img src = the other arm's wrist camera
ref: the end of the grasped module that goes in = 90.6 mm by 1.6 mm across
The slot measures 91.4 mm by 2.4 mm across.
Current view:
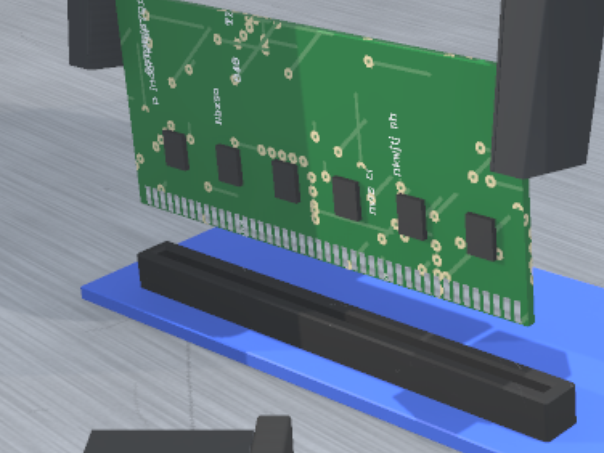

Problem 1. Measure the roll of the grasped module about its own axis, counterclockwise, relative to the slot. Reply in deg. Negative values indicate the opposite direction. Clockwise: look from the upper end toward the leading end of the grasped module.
+1
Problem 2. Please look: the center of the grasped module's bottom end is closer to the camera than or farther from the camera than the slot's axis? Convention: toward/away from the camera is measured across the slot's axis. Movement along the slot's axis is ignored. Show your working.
Leading end at [318, 257], slot at [333, 311]
Gap along the axis ≈ 9.3 mm
Pushed straight in, it lands at [322, 307]
Its miss has a component of 4.7 px farther from the camera
Scale that way ≈ 2.58 px/mm
Offset = 4.7 / 2.58 = 1.8 mm
=> Farther
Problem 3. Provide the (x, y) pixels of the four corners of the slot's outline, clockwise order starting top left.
[160, 253], [170, 249], [544, 381], [535, 387]
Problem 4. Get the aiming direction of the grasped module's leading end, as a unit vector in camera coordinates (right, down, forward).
[0.05, 0.94, 0.32]
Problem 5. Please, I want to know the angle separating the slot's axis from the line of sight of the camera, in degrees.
64
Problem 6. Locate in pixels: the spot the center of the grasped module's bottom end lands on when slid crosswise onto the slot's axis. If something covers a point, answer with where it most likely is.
[329, 261]
